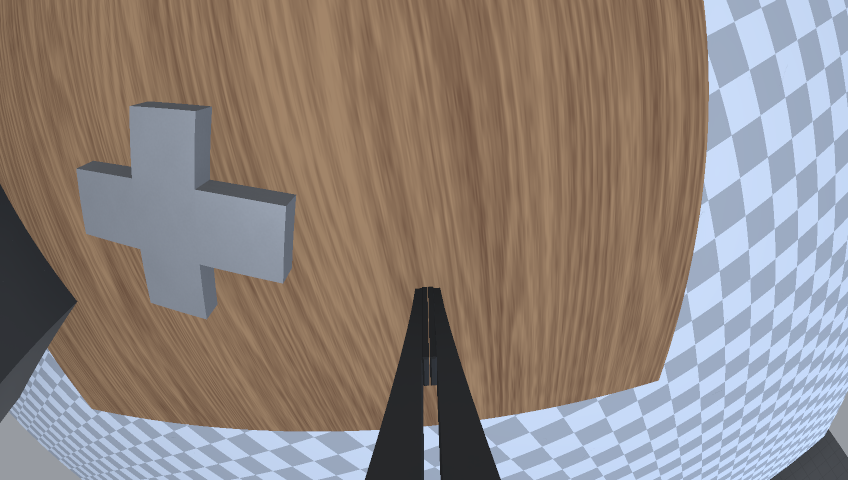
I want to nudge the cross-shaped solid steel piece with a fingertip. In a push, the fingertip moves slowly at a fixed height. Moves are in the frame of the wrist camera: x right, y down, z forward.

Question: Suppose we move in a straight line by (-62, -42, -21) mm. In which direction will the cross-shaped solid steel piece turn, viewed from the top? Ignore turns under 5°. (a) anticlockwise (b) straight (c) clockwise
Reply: a

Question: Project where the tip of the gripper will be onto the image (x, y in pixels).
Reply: (232, 171)

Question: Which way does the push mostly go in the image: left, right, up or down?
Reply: left

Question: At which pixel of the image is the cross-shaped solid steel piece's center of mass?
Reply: (172, 215)

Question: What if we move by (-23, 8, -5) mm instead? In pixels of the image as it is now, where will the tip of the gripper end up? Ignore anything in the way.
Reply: (359, 325)

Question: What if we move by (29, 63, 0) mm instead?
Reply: (502, 453)

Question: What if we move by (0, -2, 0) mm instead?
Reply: (428, 293)

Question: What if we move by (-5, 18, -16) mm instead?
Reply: (412, 363)

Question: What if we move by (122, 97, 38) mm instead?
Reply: (640, 446)
